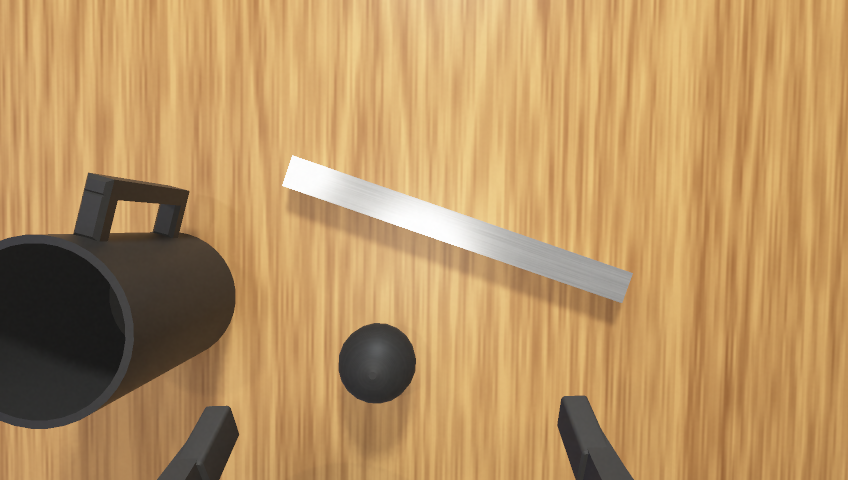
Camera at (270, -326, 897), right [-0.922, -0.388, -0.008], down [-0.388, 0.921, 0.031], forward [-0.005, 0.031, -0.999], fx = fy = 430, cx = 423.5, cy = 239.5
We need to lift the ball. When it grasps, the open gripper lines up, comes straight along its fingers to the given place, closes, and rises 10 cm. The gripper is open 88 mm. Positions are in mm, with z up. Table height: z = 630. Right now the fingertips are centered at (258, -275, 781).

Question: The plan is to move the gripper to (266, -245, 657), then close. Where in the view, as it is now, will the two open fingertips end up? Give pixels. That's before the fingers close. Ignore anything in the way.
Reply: (300, 364) and (456, 360)

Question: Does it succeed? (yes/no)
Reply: yes
